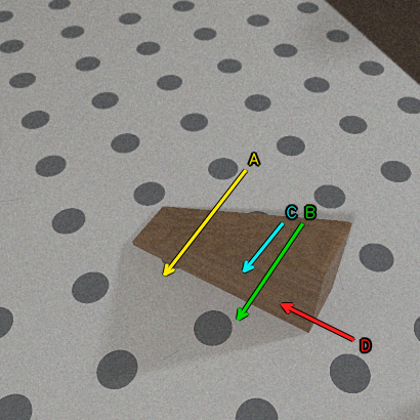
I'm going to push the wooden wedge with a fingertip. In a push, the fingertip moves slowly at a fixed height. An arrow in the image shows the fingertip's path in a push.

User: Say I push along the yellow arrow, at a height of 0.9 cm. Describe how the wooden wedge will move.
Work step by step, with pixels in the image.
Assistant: The push goes from (245, 170) to (165, 274).
In the image, it goes mostly down.
The center of mass is at (256, 258). Projected to the push's height, it's at (255, 267).
The push's line passes left of the center of mass.
Pushing down, left of the center of mass, turns it counterclockwise.
Answer: It slides, and turns counterclockwise by about 40° (seen from above).
